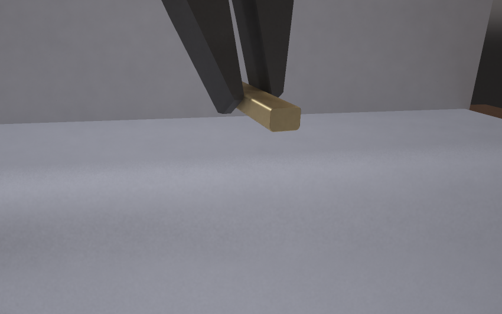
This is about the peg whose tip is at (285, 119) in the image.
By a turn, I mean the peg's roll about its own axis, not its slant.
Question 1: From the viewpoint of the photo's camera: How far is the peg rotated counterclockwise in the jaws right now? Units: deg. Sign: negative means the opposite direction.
0
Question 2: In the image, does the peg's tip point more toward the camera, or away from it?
Toward
